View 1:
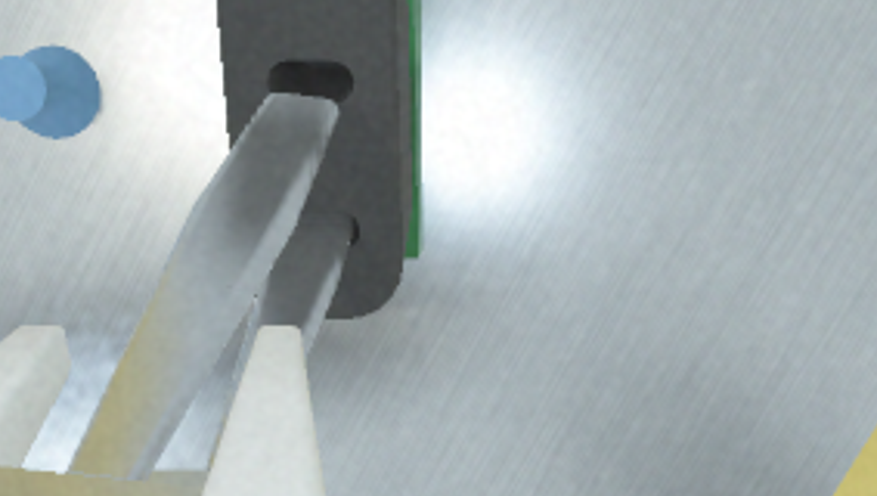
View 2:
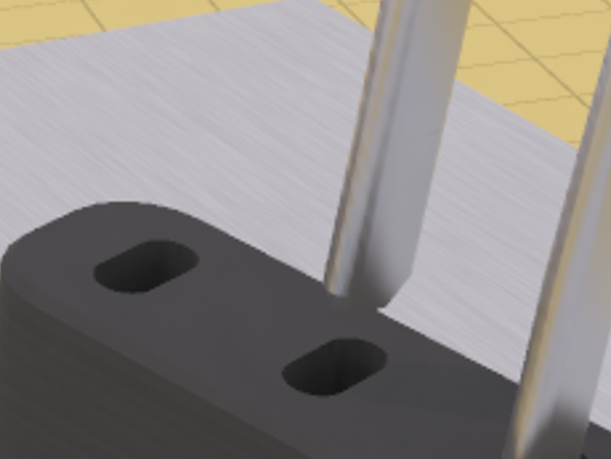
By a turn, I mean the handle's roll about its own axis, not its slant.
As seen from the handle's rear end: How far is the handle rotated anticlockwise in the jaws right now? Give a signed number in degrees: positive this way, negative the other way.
-8
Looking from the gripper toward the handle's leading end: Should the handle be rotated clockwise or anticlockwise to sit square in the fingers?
anticlockwise
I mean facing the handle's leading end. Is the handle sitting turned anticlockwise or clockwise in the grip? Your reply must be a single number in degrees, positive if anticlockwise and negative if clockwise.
8
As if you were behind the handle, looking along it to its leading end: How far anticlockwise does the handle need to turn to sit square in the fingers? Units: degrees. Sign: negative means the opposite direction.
8
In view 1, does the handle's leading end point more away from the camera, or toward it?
away
